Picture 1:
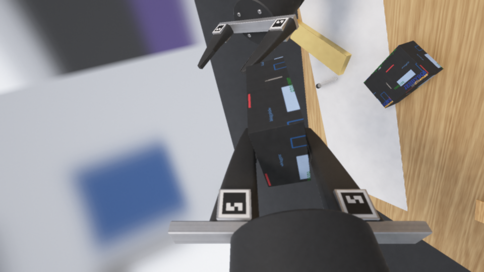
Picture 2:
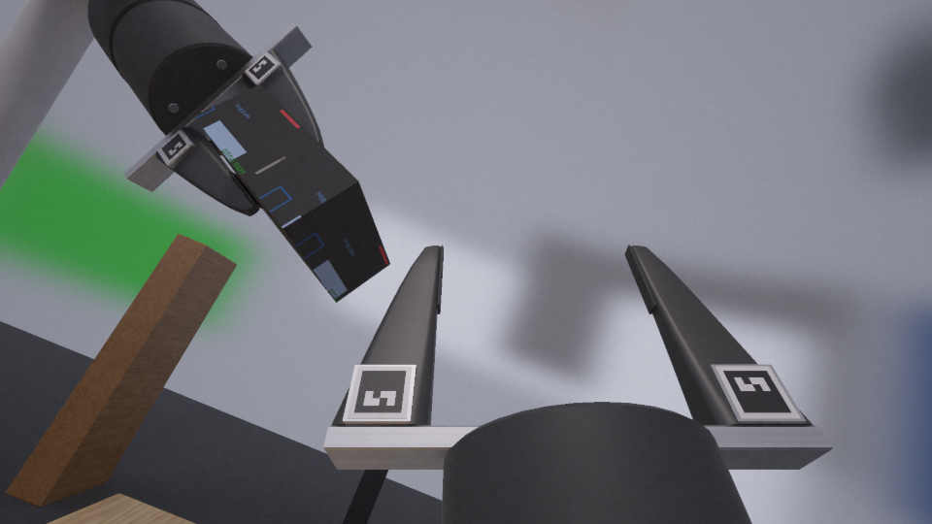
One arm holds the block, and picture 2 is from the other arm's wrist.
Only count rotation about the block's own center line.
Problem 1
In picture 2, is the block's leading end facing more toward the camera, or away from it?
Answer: toward
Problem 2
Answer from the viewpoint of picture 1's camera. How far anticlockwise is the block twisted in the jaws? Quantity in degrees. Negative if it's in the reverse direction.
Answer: +16
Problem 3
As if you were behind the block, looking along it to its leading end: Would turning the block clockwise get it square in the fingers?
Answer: yes
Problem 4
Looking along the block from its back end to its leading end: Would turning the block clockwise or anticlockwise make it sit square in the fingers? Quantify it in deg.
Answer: clockwise, 16 deg
